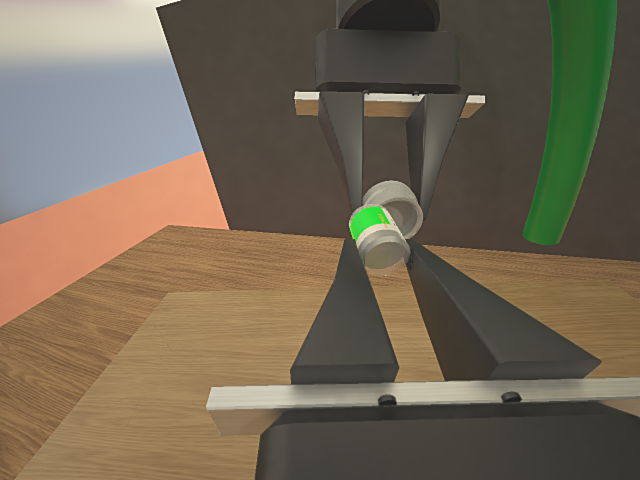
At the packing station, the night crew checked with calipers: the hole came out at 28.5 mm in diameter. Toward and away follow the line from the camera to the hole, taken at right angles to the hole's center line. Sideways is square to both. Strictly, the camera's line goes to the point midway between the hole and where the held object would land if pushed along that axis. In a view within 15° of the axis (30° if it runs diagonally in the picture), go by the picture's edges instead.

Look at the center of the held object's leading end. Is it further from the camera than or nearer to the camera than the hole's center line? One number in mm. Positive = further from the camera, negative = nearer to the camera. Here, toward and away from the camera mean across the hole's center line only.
-9
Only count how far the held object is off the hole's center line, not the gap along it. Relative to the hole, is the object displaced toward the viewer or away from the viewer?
Toward the viewer
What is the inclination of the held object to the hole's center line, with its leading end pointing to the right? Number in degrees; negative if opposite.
-2.6
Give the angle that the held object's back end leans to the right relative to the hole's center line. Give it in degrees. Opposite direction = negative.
2.6
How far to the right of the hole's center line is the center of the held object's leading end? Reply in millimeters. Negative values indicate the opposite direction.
-15
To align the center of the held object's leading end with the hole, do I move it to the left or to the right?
right
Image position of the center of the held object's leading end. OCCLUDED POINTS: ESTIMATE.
(368, 220)
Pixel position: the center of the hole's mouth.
(395, 222)
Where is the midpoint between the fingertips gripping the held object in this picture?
(377, 243)
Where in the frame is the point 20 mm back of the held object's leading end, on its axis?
(376, 238)
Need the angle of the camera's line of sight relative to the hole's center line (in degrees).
34.9
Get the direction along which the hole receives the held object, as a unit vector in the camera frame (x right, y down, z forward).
[-0.02, -0.57, 0.82]
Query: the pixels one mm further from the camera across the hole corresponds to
1.3
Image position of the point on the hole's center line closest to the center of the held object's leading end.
(395, 222)
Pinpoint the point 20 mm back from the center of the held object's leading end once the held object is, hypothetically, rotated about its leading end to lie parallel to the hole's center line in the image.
(375, 238)
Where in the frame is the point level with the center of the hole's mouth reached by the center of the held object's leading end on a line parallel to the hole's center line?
(368, 220)
